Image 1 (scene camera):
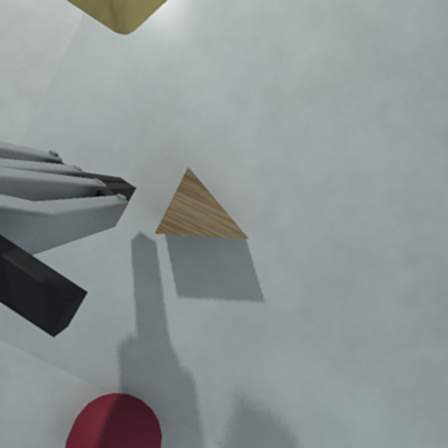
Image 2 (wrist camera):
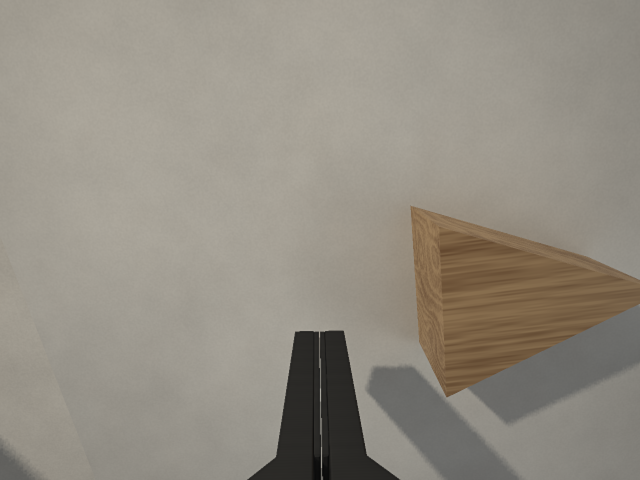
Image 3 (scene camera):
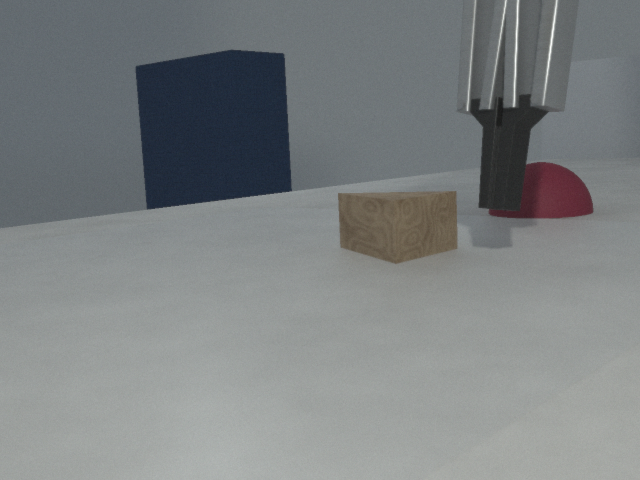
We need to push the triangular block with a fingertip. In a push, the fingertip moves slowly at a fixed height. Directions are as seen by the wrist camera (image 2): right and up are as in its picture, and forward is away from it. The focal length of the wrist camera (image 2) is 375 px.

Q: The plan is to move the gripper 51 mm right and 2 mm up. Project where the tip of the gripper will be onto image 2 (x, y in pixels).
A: (487, 341)

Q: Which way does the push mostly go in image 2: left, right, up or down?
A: right

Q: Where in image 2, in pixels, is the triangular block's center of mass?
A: (491, 287)

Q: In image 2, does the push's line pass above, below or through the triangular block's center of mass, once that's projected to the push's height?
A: Below it

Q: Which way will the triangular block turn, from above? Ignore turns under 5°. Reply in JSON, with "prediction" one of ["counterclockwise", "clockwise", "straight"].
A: {"prediction": "counterclockwise"}

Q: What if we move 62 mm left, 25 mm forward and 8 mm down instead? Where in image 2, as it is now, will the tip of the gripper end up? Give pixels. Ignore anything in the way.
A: (154, 351)
